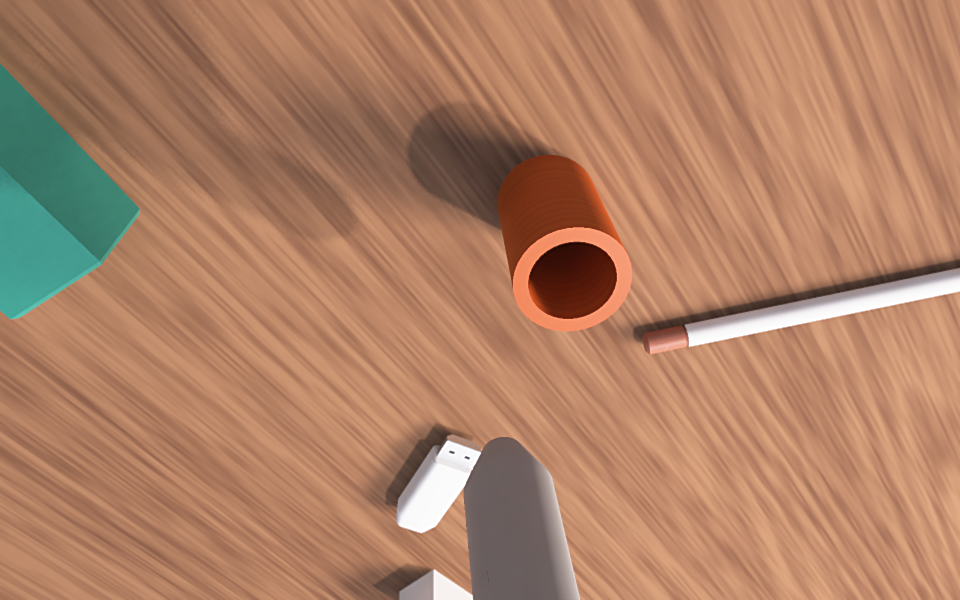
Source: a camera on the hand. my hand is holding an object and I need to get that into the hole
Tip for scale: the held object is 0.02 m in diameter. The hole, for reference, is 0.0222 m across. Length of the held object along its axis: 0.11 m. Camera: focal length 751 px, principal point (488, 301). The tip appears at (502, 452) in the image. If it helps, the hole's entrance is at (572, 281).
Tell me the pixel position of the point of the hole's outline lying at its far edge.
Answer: (578, 317)
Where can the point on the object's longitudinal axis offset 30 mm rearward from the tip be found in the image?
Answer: (519, 556)
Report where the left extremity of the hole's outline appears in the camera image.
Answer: (528, 290)
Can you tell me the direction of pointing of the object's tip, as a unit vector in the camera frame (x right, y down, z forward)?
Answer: [-0.10, -0.52, 0.85]
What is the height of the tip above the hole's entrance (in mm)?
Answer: 28.6 mm
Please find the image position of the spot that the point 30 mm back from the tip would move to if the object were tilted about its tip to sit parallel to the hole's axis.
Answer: (515, 557)
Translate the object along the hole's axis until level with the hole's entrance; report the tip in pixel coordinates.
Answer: (493, 377)
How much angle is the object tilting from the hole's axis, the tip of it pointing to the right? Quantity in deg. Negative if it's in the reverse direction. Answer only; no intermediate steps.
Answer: -1
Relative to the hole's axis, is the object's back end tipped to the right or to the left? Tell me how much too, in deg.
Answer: Right, 1 degree
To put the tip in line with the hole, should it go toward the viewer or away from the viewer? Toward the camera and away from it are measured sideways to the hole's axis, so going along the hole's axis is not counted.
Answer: Toward
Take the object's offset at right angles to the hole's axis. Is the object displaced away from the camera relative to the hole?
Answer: Yes
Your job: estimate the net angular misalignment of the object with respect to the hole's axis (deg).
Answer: 1 degree
